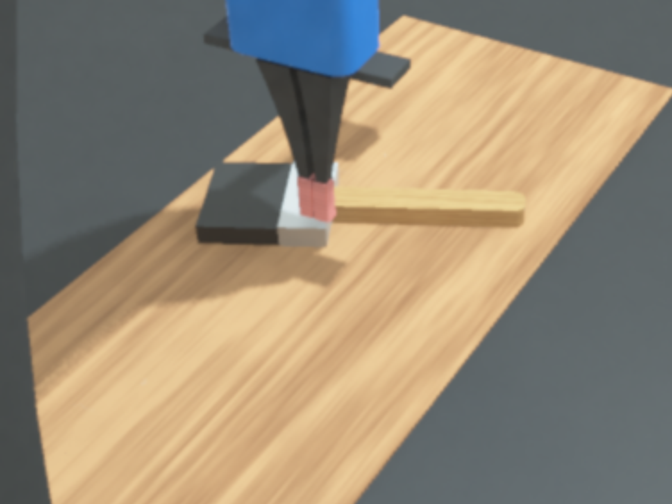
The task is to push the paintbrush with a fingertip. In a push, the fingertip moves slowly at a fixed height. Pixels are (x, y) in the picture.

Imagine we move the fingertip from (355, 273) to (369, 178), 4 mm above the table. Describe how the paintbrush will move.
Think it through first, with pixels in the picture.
In the picture, it goes mostly up.
The center of mass is at (324, 204).
The push's line passes right of the center of mass.
Pushing up, right of the center of mass, turns it counterclockwise.
Answer: It slides, and turns counterclockwise by about 30° (seen from above).
